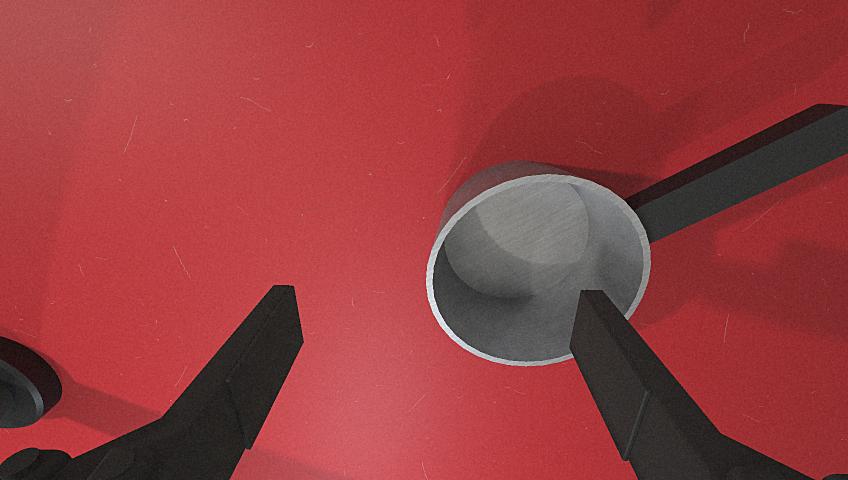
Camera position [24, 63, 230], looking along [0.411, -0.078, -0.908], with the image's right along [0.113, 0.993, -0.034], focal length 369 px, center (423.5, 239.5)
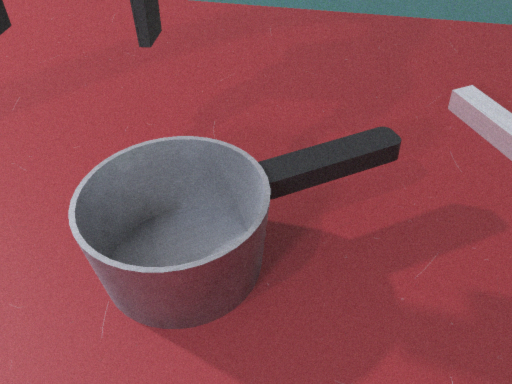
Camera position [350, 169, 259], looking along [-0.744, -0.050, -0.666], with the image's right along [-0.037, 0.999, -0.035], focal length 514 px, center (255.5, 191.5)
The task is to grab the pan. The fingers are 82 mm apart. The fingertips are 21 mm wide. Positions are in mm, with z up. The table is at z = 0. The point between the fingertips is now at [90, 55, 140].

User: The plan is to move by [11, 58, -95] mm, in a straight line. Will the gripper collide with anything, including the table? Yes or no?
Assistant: Yes

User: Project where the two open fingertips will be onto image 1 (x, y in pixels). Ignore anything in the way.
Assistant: [469, 216] and [625, 218]
